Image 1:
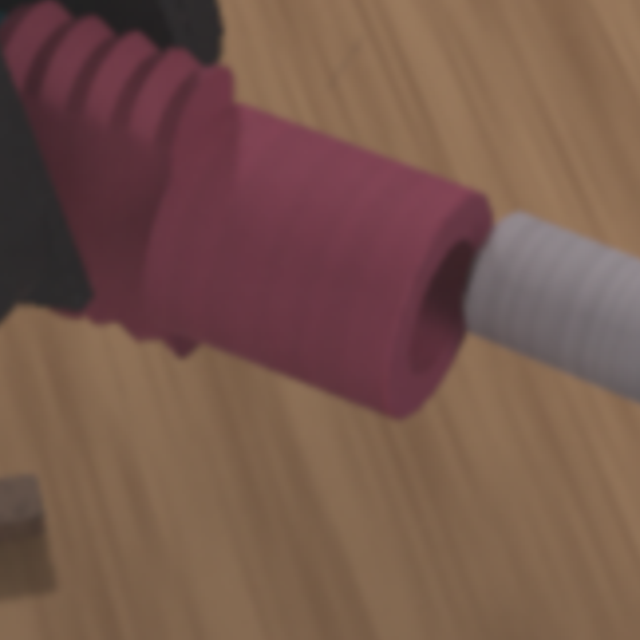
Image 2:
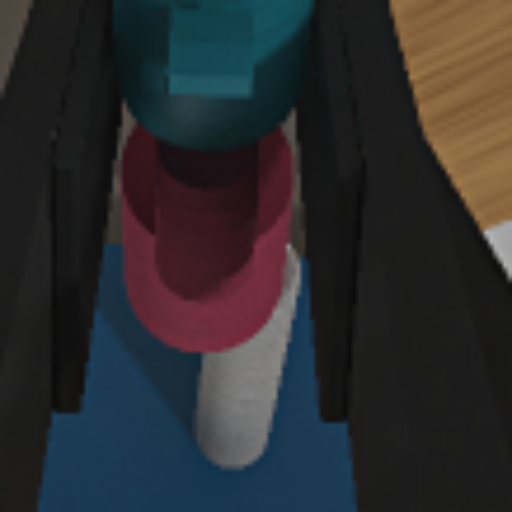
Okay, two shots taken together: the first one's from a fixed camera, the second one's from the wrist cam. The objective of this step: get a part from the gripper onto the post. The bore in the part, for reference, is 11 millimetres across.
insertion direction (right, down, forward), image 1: [0.87, 0.32, -0.37]
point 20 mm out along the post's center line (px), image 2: (275, 166)
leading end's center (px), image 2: (204, 269)
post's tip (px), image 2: (258, 266)
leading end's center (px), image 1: (442, 306)

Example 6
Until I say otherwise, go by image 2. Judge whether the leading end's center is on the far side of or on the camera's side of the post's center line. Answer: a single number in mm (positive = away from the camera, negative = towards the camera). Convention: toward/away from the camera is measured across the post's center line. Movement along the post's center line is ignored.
-1.9

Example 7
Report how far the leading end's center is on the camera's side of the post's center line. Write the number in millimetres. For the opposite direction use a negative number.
1.9

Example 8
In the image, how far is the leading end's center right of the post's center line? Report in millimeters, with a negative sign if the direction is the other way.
-6.2

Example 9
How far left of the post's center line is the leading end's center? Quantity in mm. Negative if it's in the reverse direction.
6.2
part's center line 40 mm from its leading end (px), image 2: (210, 53)
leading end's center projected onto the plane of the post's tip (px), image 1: (449, 309)
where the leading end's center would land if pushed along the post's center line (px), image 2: (204, 272)
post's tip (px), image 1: (489, 270)
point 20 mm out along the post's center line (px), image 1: (269, 180)
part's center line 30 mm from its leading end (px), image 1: (102, 176)
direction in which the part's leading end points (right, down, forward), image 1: [0.89, 0.31, -0.32]

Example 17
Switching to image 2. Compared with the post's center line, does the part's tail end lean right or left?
left

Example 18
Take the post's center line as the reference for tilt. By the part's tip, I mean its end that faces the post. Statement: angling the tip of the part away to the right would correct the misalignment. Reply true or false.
false

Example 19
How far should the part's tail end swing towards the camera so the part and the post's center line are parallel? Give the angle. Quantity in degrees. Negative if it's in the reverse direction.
-1

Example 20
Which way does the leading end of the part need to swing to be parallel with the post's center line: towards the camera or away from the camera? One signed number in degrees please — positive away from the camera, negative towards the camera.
-1
